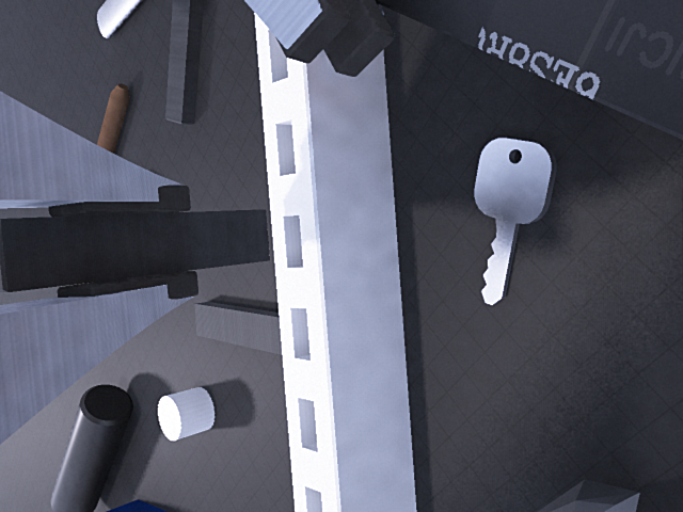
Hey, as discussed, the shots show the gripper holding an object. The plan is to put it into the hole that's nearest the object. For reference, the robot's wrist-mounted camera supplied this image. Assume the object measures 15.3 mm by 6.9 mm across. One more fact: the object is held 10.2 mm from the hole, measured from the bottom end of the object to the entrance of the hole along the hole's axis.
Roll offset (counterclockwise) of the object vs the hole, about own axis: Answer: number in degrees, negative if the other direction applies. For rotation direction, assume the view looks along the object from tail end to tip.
0
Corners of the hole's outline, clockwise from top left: (282, 216), (299, 214), (303, 267), (287, 268)
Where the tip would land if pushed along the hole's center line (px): (288, 233)
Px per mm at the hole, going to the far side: 2.0
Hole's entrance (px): (293, 241)

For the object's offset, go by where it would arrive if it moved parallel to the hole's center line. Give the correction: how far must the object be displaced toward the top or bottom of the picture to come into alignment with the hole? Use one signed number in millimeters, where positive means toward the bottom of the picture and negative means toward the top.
+3 mm

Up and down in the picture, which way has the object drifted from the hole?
Up
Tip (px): (261, 235)
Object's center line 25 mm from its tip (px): (193, 240)
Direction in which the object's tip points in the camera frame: [0.64, -0.08, 0.76]

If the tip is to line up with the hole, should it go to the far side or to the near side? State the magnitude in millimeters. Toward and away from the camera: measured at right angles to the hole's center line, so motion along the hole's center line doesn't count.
2 mm to the near side

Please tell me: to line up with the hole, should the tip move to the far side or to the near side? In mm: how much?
2 mm to the near side

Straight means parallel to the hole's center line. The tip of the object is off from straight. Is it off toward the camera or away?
away

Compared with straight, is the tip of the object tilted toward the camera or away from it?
The tip is tilted 6° away from the camera.
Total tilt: 6 degrees
